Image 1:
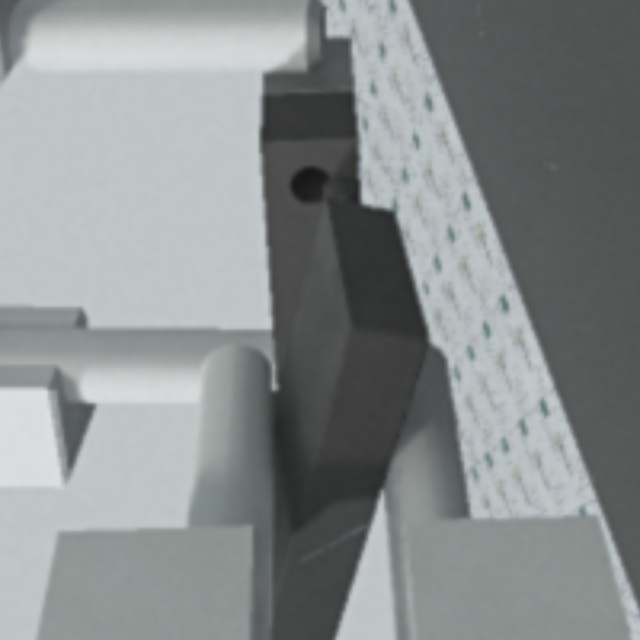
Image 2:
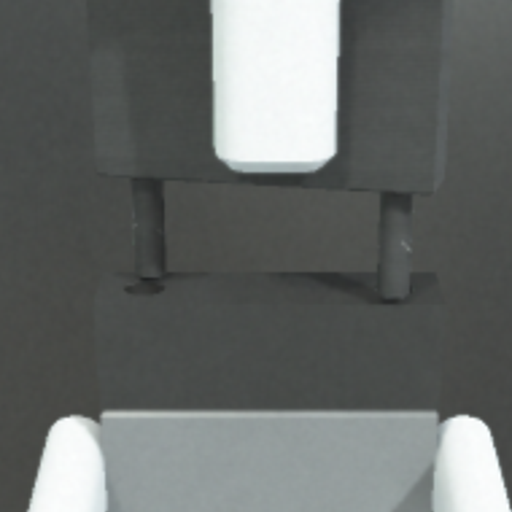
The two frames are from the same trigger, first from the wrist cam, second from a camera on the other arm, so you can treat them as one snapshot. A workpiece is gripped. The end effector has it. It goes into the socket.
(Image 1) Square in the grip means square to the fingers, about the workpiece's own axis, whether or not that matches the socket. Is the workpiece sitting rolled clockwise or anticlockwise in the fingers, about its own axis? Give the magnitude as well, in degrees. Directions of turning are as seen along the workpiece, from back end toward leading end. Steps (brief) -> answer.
Across its leading end, its midline runs from (293, 300) to (323, 305)
Square in the fingers, that would run from (293, 303) to (324, 301)
So it's rolled about 15° clockwise
Answer: 15° clockwise

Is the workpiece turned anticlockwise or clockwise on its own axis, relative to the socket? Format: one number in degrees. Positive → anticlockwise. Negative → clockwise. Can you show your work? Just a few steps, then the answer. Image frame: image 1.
Across its leading end, its midline runs from (293, 300) to (323, 305)
Matched to the socket, that would run from (293, 303) to (324, 301)
So it's rolled about 16° clockwise
Answer: -16
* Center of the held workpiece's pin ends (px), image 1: (308, 302)
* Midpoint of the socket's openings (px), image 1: (317, 299)
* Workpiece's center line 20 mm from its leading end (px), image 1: (321, 382)
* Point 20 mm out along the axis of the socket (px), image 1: (319, 380)
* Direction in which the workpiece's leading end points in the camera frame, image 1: [-0.10, -0.54, 0.84]
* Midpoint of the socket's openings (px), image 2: (269, 288)
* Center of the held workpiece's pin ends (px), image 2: (269, 286)
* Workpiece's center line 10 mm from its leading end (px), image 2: (268, 213)
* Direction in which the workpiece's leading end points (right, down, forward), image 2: [0.00, 0.91, 0.42]
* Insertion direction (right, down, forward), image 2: [0.00, 0.87, 0.49]
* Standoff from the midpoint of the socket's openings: 0.6 mm
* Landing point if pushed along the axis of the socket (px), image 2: (269, 291)
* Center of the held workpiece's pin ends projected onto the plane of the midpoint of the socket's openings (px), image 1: (308, 300)

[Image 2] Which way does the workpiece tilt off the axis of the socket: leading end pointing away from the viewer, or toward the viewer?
Toward

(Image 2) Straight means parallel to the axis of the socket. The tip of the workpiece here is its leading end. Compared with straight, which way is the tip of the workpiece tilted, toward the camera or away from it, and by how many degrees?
Toward the camera, 4°
